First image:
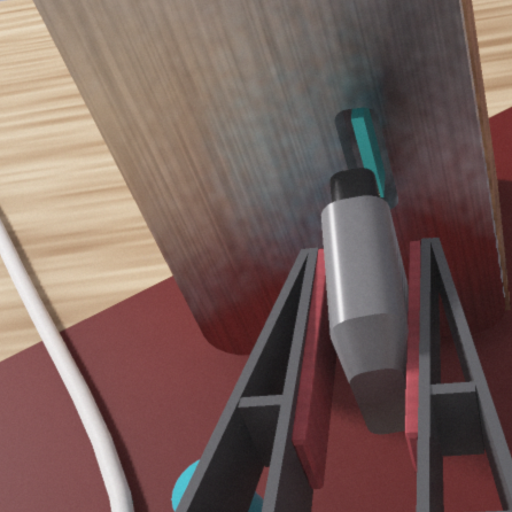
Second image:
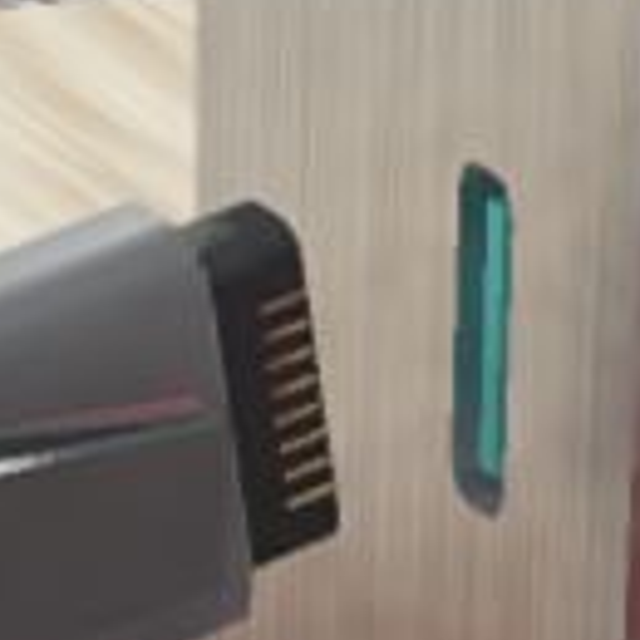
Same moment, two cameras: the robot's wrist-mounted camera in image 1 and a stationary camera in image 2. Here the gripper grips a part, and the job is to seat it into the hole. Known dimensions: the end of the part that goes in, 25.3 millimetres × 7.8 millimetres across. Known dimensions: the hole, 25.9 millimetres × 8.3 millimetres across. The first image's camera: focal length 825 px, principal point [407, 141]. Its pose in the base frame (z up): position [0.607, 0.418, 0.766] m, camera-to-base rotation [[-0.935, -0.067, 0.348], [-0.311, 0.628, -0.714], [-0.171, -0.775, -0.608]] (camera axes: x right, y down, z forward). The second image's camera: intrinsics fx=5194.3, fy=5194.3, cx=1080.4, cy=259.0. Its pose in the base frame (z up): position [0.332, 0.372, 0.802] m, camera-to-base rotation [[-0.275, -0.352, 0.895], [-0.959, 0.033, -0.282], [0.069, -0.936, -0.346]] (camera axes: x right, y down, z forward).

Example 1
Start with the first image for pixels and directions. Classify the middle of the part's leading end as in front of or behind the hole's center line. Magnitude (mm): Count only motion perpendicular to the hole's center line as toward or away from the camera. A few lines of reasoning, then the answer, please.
The first image: leading end at [362, 213], hole at [367, 162]
The second image: leading end at [293, 368], hole at [481, 341]
Let g be the gap along the axis, d the offset away from the first image's camera, and s the offset to the right in the first image
s ≈ -0.2 mm
In the first image it looks 9.1 mm out along the axis: 0.64 g + 0.77 d = 9.1
In the second image it looks 13.0 mm out along the axis: 0.9 g + 0.28 d - 0.34 s = 13.0
Solving: g = 14.4 mm, d = -0.2 mm
=> 0.2 mm in front

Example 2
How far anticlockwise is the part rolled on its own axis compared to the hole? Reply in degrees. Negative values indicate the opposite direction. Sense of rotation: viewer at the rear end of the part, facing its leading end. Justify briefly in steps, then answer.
Across its leading end, its midline runs from [340, 217] to [383, 209]
Matched to the hole, that would run from [341, 217] to [383, 208]
So it's rolled about 2° clockwise
=> -2

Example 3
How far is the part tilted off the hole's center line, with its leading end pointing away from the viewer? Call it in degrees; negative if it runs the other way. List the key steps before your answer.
Leading end at [362, 213]
30 mm back along its center line: [380, 366]
If it were straight, that would be at [350, 350]
The difference has a component of 17.7 px away from the viewer
At about 4.08 px/mm, that's 17.7 / 4.08 = 4.3 mm
Its rear end leans asin(4.3 / 30) = 8° that way, so its leading end points toward the viewer
=> -8

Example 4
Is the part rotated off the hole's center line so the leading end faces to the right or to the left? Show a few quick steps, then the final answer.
Leading end at [362, 213]
30 mm back along its center line: [380, 366]
If it were straight, that would be at [350, 350]
The difference has a component of 32.1 px to the right
At about 6.57 px/mm, that's 32.1 / 6.57 = 4.9 mm
Its rear end leans asin(4.9 / 30) = 9° that way, so its leading end points to the left
=> left
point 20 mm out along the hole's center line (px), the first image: [361, 235]
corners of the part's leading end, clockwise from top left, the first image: [326, 172], [372, 164], [393, 248], [353, 256]
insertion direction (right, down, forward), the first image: [0.02, -0.62, 0.79]
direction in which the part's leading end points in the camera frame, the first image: [-0.13, -0.73, 0.67]
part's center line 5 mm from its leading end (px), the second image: [231, 394]
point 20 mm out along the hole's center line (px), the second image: [219, 383]
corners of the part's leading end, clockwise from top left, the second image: [238, 187], [300, 224], [346, 545], [285, 505]
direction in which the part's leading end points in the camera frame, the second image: [0.76, -0.34, 0.55]
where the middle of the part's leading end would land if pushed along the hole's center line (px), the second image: [480, 338]
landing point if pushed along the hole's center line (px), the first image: [366, 161]
